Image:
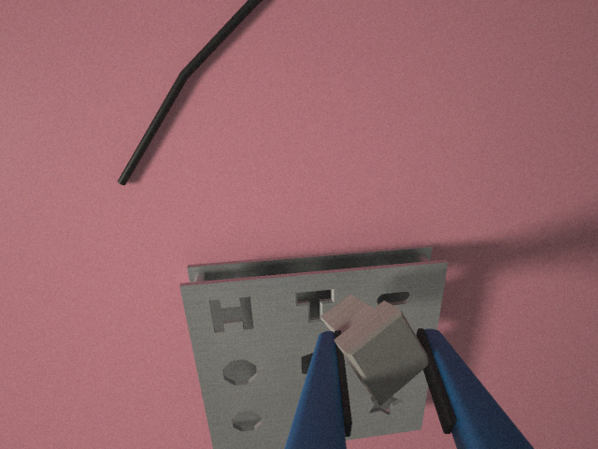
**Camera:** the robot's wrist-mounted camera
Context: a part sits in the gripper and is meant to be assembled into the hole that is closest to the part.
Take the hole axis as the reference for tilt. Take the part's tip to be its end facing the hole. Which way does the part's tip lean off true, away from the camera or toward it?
Away

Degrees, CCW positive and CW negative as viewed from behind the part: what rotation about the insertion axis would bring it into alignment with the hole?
-27°

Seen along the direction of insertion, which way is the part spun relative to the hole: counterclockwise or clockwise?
It's spun counterclockwise.

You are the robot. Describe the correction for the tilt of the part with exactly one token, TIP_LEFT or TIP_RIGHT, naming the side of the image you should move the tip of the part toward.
TIP_RIGHT

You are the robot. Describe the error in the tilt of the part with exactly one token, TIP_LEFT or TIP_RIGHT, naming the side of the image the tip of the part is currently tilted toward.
TIP_LEFT

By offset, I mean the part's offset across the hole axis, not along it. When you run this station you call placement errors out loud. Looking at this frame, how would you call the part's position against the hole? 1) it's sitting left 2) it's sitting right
2

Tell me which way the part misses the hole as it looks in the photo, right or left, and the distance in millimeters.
Right, 10.3 millimeters

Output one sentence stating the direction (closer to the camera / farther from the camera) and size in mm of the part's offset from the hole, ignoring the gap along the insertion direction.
The part is 1.1 mm closer to the camera.
